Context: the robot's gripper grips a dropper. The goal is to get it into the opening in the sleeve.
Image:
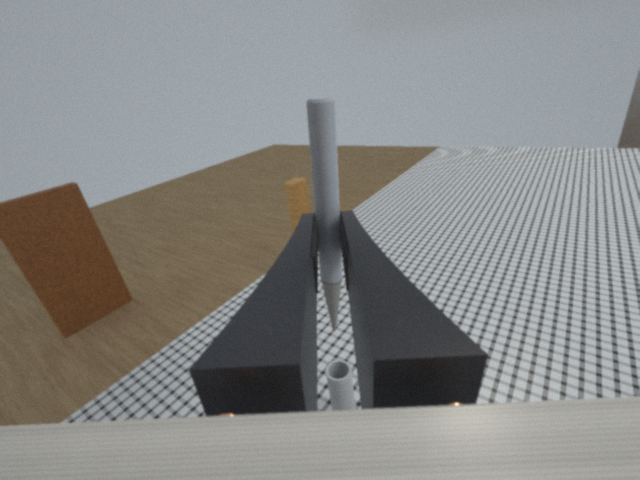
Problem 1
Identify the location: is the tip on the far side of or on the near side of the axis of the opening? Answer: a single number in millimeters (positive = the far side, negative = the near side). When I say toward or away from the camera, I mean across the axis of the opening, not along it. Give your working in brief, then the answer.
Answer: Tip at [334, 329], opening at [338, 369]
Gap along the axis ≈ 28.4 mm
Pushed straight in, it lands at [340, 369]
Its miss has a component of 0.1 px to the far side
Scale that way ≈ 1.51 px/mm
Offset = 0.1 / 1.51 = 0.1 mm
Final answer: 0.1

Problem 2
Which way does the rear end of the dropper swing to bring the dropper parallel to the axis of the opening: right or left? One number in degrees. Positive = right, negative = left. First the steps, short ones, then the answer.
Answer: Tip at [334, 329]
50 mm back along its center line: [329, 241]
If it were straight, that would be at [322, 240]
The difference has a component of 6.7 px right
At about 2.35 px/mm, that's 6.7 / 2.35 = 2.9 mm
Its rear end leans asin(2.9 / 50) = 3° that way, so its tip points left
Final answer: -3

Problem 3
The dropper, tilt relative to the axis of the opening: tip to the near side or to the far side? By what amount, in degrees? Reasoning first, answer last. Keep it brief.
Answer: Tip at [334, 329]
50 mm back along its center line: [329, 241]
If it were straight, that would be at [322, 240]
The difference has a component of 1.2 px to the near side
At about 1.07 px/mm, that's 1.2 / 1.07 = 1.1 mm
Its rear end leans asin(1.1 / 50) = 1° that way, so its tip points to the far side
Final answer: Far side, 1 degree

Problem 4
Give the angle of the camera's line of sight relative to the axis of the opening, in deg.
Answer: 41 degrees

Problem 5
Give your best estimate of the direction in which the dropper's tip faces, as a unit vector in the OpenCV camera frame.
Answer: [0.07, 0.88, 0.47]

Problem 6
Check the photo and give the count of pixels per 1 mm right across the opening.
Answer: 1.9

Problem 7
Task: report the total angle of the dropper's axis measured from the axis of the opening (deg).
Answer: 4 degrees
